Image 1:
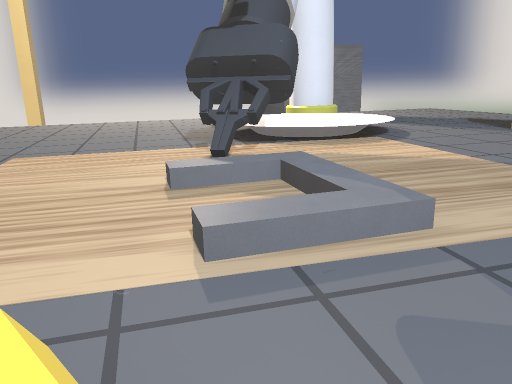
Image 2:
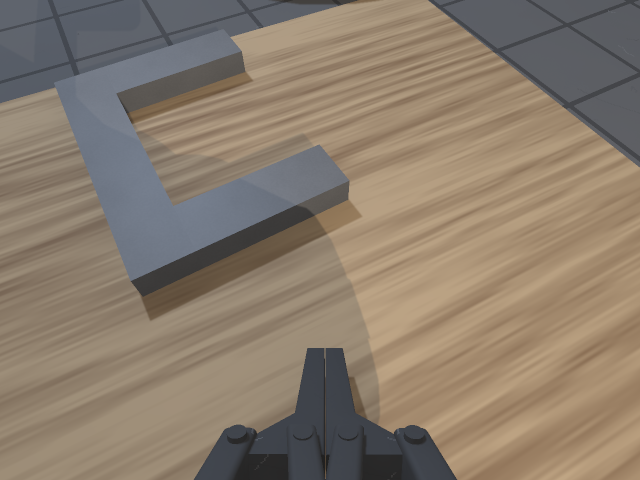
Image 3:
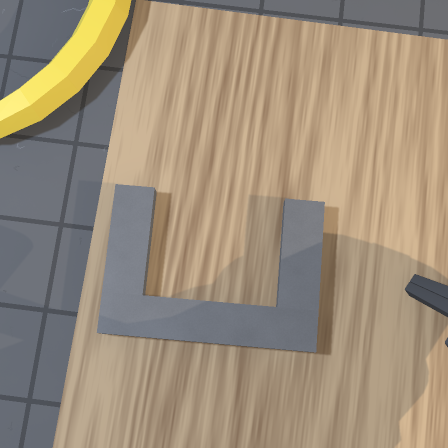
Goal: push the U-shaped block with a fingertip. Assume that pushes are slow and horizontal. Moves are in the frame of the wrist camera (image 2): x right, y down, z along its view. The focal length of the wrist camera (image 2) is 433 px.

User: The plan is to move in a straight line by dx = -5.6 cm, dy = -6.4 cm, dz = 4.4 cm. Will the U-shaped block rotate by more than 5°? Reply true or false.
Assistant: false

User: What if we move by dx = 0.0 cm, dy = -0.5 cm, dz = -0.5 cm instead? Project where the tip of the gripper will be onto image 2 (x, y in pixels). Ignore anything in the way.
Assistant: (325, 350)
